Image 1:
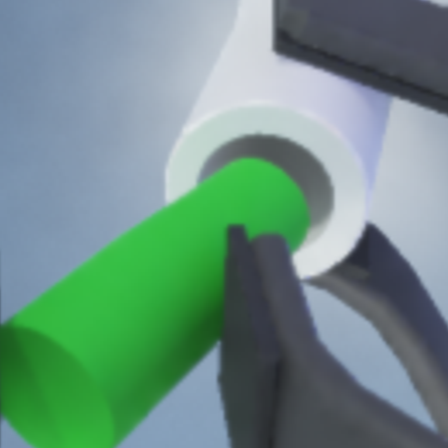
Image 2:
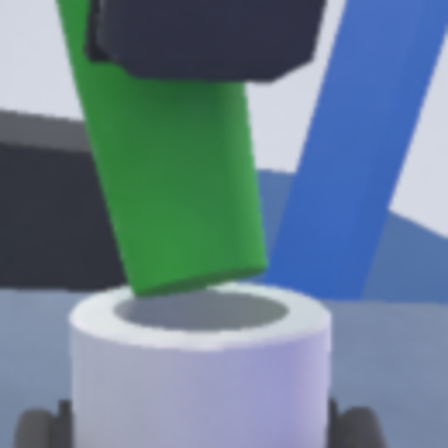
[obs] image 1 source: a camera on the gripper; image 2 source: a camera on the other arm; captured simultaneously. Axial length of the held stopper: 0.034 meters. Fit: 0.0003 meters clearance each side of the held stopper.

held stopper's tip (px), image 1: [261, 208]
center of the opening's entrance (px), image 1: [264, 196]
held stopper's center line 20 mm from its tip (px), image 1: [144, 310]
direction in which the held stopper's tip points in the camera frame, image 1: [0.62, -0.51, 0.60]
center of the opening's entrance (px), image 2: [200, 309]
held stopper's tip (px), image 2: [200, 282]
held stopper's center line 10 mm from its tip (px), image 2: [175, 157]
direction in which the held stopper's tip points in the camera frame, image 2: [0.19, 0.98, 0.04]
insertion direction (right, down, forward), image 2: [0.00, 0.93, 0.37]
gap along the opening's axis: 0.0022 m
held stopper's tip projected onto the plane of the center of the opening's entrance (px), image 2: [199, 309]
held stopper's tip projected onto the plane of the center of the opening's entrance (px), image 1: [265, 197]
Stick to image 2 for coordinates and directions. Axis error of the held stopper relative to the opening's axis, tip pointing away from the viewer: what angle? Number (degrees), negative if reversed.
-18.7
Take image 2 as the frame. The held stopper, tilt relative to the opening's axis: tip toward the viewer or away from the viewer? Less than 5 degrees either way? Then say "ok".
toward
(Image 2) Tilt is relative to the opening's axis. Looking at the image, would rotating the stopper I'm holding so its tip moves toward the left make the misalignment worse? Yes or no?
No
